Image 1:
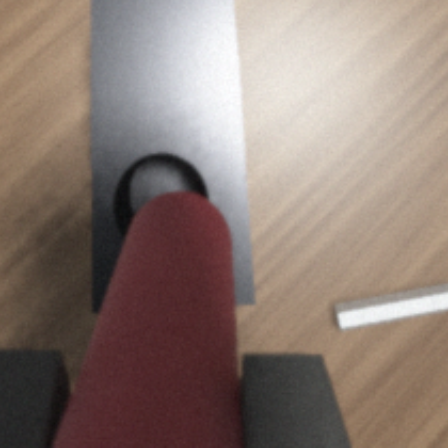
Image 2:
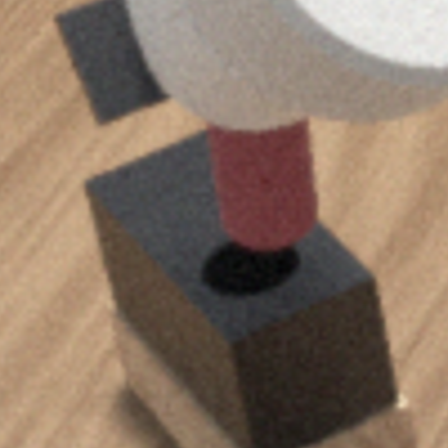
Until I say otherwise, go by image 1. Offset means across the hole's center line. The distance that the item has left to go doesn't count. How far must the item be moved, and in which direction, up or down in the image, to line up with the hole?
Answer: 6.5 mm up
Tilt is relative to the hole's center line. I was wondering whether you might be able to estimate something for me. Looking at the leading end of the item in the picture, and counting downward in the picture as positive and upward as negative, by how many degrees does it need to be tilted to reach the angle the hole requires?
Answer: +14°
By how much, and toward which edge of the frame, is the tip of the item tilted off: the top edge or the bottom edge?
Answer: 14° toward the top edge
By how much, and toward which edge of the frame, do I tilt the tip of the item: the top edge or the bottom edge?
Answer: 14° toward the bottom edge
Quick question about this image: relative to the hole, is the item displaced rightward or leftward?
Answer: It's displaced rightward.
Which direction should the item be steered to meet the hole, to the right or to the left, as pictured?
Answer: It should be steered to the left.
